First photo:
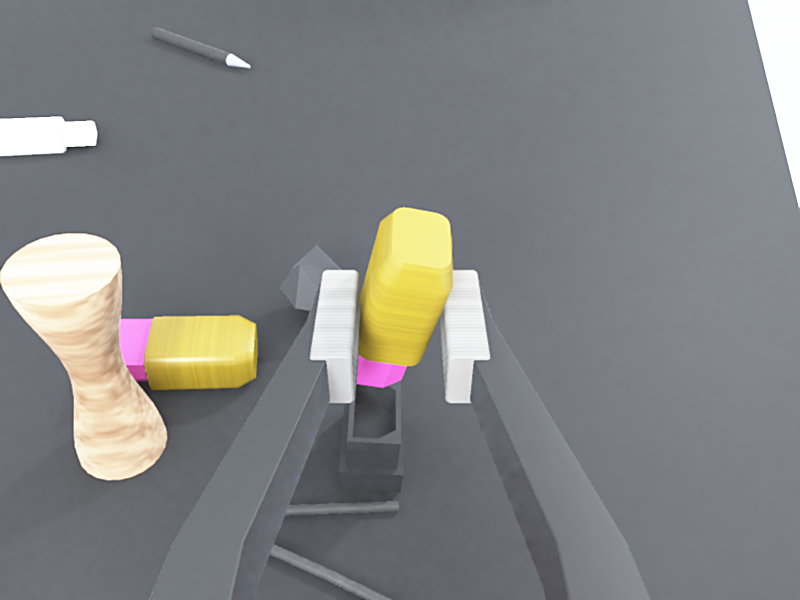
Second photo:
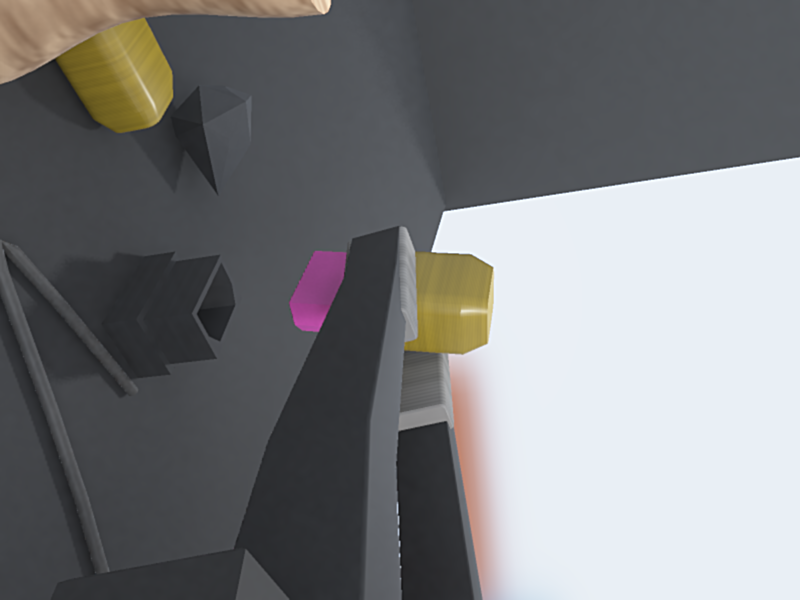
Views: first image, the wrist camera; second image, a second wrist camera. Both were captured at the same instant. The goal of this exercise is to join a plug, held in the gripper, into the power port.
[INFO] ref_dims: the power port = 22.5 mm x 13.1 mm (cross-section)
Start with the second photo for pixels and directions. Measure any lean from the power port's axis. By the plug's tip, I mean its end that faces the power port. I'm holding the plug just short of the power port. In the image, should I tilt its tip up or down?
Down
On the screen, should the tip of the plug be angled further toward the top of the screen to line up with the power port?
No
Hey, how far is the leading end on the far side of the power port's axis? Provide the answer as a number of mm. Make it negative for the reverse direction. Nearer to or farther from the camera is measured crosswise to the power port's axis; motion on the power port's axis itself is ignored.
-0.2
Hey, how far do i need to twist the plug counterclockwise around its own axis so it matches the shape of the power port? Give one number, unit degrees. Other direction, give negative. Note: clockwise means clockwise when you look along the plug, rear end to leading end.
0
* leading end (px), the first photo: (380, 355)
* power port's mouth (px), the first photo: (375, 408)
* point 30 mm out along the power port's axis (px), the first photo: (381, 344)
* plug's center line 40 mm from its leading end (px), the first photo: (412, 263)
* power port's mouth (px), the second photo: (219, 305)
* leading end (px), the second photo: (306, 293)
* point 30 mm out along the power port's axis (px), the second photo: (322, 291)
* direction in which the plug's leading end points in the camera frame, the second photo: [-0.98, -0.06, 0.21]
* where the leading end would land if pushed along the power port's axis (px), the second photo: (218, 305)
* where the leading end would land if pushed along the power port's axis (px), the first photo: (375, 409)
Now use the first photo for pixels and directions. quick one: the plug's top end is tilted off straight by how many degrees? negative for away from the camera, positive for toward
+7°
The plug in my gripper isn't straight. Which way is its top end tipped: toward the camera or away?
Toward the camera.
